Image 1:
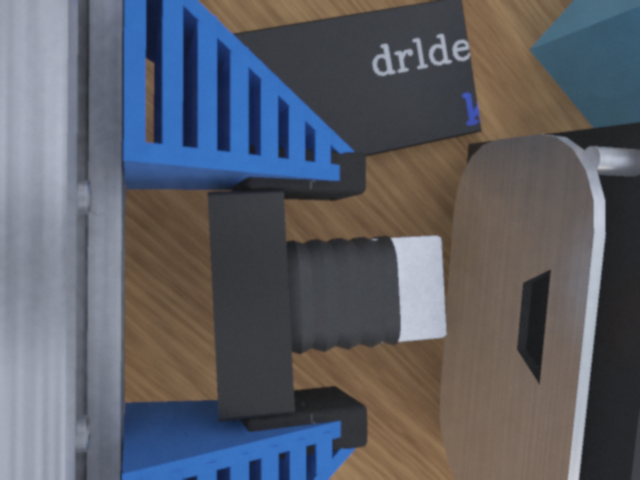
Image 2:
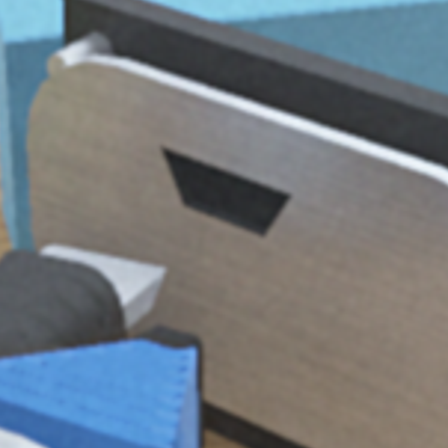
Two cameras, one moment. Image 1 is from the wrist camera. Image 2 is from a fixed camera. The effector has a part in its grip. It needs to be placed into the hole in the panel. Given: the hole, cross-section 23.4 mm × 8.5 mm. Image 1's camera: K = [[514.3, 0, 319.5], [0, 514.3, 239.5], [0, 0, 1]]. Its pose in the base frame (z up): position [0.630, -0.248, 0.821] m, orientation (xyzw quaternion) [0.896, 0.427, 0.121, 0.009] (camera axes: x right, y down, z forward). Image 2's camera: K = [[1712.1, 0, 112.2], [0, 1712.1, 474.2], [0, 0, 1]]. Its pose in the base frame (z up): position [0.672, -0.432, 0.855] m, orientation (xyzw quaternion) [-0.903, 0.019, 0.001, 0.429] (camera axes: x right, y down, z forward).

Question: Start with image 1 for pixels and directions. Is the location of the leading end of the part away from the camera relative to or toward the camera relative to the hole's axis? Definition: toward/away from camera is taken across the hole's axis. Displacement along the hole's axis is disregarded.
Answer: Away

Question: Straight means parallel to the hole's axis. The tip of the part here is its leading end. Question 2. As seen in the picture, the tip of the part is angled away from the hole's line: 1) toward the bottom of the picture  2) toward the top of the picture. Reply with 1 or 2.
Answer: 2

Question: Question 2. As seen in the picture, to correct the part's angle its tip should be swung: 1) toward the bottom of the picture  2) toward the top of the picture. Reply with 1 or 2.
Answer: 1

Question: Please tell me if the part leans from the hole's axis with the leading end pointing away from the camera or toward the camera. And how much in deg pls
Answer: 1 degree toward

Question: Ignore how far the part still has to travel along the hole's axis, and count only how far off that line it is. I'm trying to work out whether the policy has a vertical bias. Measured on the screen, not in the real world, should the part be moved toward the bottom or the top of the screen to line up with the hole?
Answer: Bottom

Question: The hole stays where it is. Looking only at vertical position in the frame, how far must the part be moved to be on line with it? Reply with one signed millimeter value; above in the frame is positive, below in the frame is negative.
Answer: -7.6 mm

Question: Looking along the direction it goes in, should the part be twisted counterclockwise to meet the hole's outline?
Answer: No.
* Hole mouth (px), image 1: (532, 321)
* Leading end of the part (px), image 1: (437, 285)
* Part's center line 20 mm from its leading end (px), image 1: (343, 291)
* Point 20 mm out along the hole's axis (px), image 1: (441, 323)
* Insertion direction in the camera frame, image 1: [0.98, 0.02, 0.21]
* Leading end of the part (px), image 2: (112, 276)
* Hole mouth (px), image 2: (224, 195)
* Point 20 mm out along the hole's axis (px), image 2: (137, 254)
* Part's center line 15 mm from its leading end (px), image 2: (49, 327)
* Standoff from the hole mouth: 18.2 mm
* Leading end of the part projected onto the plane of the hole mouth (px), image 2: (189, 223)
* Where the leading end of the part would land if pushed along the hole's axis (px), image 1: (515, 285)

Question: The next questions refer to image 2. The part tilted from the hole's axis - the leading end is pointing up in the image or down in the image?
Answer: Up

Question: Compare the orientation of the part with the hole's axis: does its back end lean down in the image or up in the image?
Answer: Down
